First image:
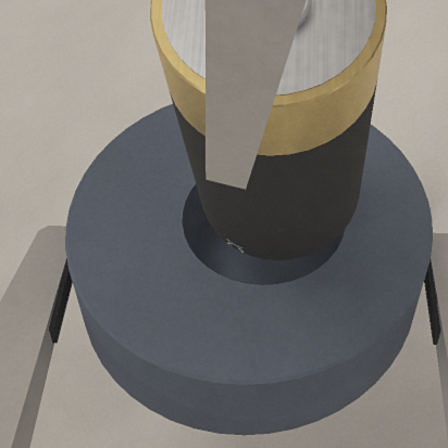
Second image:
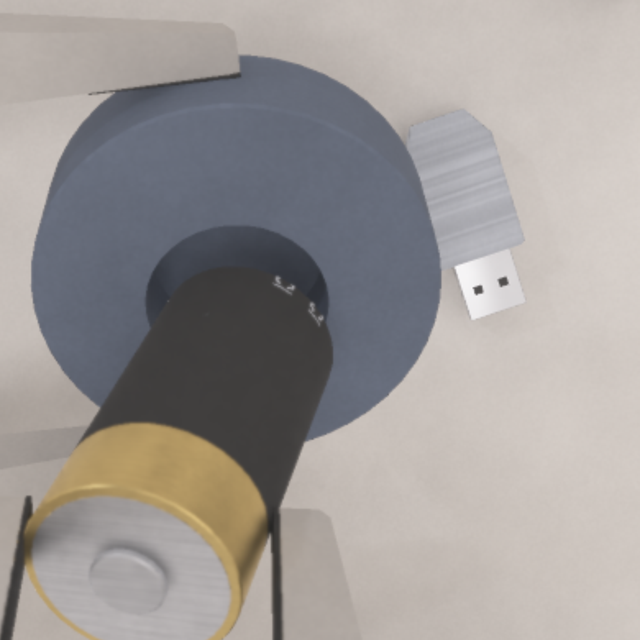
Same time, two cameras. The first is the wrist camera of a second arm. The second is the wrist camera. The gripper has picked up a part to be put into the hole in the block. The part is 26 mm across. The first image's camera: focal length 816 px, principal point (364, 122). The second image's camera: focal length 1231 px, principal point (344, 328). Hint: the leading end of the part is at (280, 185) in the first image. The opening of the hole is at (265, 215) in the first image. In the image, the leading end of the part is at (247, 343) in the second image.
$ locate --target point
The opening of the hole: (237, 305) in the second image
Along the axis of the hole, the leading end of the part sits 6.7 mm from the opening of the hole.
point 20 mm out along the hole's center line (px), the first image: (267, 135)
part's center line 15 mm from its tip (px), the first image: (278, 144)
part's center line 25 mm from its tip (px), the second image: (196, 445)
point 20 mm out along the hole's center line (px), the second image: (237, 384)
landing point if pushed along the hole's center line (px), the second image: (246, 318)
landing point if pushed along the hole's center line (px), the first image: (279, 209)

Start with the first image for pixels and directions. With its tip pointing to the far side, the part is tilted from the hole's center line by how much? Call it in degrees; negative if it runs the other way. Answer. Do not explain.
15

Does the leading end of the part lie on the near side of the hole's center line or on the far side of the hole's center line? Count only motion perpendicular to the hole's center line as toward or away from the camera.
far side

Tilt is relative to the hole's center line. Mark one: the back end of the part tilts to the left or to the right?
left

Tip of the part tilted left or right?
Right

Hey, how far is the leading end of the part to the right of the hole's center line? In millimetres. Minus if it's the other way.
2.4

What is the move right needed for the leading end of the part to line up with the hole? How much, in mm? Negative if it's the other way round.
-2.4
